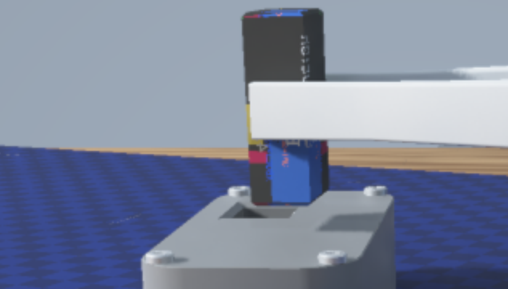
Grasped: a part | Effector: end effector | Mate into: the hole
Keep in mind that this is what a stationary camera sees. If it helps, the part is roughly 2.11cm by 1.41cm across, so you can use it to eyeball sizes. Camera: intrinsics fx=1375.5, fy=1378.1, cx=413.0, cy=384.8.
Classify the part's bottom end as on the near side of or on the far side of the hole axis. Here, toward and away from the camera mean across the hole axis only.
near side
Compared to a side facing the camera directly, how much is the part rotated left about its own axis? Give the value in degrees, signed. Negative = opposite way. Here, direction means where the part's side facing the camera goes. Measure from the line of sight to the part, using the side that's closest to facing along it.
14
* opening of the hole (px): [262, 209]
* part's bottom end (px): [291, 199]
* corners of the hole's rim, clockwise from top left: [225, 217], [242, 202], [298, 202], [283, 217]
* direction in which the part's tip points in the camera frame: [0.02, 0.95, 0.30]
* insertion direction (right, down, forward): [0.02, 0.95, 0.30]
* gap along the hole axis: 6.6 mm
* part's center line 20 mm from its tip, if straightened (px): [287, 114]
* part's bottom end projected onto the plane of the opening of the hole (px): [292, 226]
